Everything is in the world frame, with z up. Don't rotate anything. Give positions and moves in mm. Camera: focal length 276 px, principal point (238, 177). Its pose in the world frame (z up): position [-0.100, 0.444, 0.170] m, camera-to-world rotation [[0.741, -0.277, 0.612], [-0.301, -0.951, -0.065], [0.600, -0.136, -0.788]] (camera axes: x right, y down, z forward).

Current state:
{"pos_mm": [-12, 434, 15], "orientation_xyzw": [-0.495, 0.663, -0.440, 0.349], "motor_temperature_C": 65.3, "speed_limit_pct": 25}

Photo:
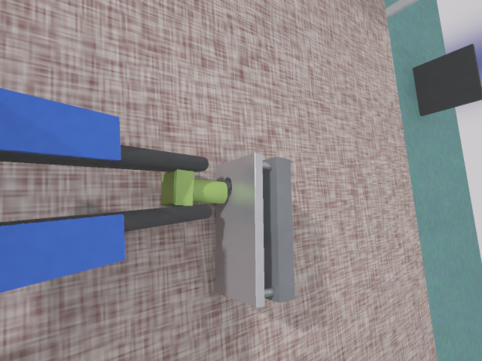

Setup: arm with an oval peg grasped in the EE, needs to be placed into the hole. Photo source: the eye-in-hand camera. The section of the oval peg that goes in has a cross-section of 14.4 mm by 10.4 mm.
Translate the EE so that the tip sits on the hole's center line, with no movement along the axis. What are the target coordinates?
[-11, 437, 17]
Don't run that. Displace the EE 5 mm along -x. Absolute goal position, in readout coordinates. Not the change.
[-17, 434, 15]
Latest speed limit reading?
25%
